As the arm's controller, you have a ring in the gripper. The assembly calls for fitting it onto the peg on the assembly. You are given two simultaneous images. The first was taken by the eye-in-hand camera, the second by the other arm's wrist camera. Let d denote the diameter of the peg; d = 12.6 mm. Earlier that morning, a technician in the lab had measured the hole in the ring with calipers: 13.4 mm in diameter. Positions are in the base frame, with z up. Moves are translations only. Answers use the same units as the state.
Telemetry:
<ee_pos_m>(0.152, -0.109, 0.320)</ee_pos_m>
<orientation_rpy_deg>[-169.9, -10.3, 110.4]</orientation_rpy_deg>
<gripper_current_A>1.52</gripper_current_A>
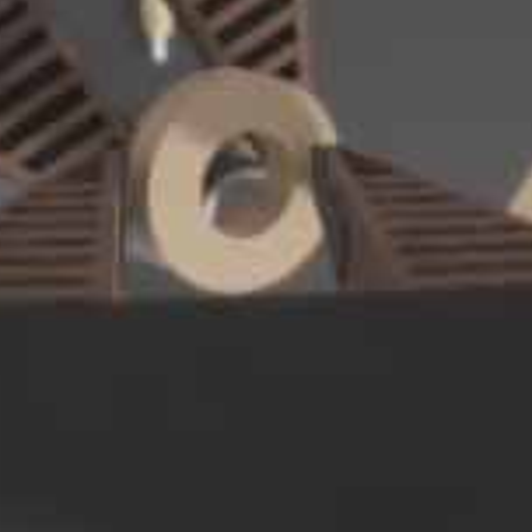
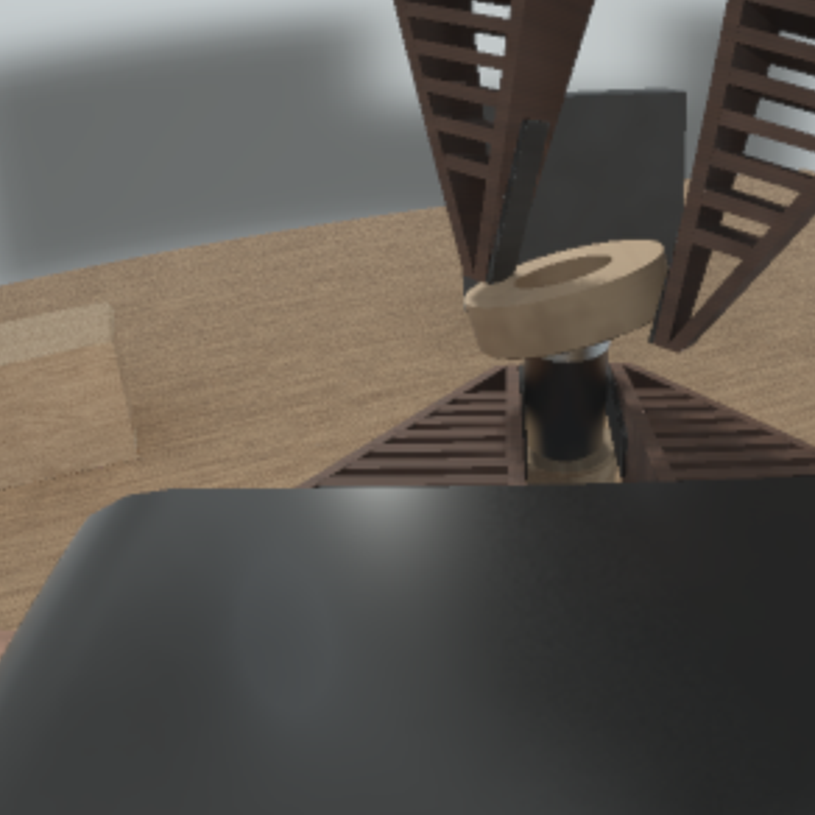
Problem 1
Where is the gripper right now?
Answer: (0.152, -0.109, 0.320)
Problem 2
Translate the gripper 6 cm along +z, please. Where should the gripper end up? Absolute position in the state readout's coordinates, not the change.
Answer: (0.152, -0.109, 0.380)
